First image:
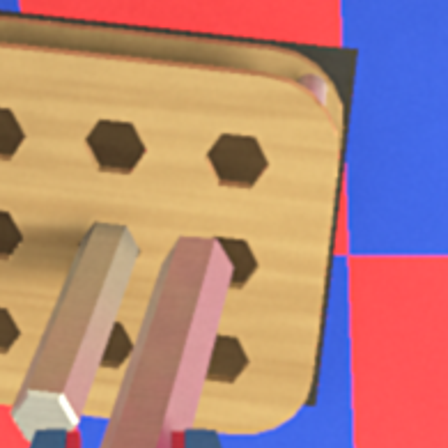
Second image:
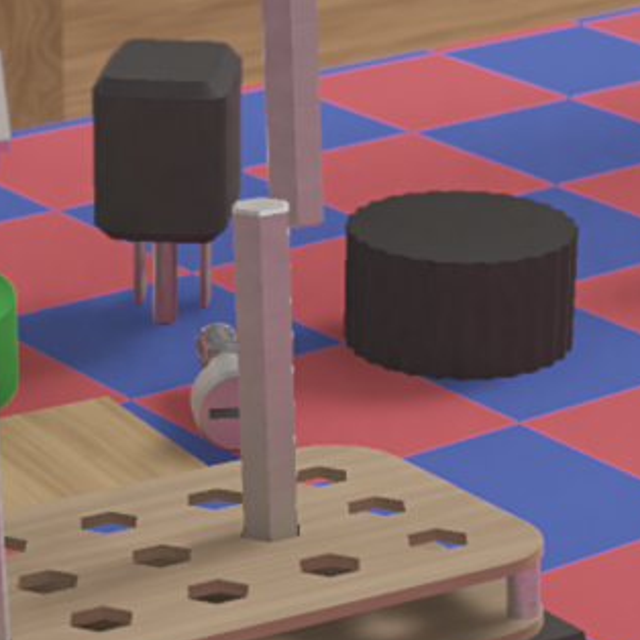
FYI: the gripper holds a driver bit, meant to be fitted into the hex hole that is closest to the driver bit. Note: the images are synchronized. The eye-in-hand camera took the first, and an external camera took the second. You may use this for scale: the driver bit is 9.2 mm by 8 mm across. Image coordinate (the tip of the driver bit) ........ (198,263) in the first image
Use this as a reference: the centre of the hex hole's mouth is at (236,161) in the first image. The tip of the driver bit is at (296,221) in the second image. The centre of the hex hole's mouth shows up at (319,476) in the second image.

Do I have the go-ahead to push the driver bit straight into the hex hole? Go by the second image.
Not yet. Roll the driver bit 4° clockwise, as seen from its rear end. Shift the driver bit 2.4 mm to the right and 2.6 mm nearer to the camera. Then push it straight in.
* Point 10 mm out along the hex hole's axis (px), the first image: (228,189)
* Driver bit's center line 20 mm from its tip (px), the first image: (175,338)
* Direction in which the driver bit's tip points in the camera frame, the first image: [0.14, -0.46, 0.88]
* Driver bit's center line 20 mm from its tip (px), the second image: (291,93)
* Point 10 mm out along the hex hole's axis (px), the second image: (317,415)
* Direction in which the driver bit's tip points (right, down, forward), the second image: [0.04, 0.95, 0.31]
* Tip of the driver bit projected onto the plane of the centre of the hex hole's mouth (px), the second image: (303,471)
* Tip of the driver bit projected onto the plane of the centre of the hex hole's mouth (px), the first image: (233,139)

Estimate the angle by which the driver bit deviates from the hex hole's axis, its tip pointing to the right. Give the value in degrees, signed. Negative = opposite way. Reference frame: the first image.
0

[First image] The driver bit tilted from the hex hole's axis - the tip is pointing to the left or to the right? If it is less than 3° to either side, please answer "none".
none

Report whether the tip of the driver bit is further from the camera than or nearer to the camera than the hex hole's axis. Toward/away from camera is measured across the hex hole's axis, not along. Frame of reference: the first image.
Nearer

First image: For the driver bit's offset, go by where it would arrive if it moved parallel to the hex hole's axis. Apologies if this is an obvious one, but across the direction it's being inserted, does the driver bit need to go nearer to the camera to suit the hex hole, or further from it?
further
